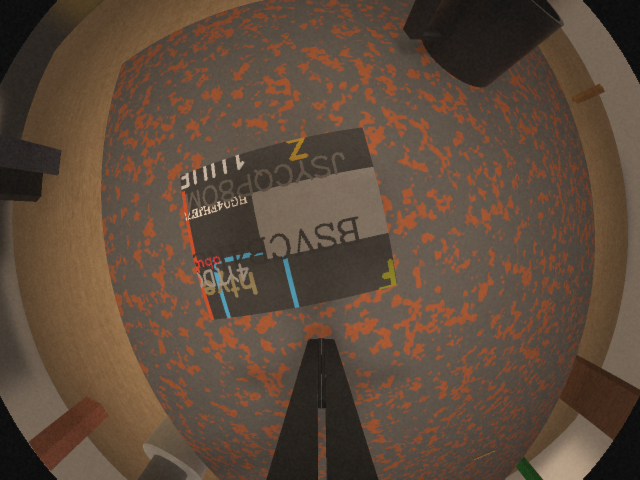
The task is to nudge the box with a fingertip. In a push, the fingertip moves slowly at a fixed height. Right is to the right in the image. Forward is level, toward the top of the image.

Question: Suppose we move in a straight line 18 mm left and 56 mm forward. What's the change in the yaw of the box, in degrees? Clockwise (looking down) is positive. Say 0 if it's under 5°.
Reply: 15

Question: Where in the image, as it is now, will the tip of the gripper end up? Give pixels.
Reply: [286, 246]
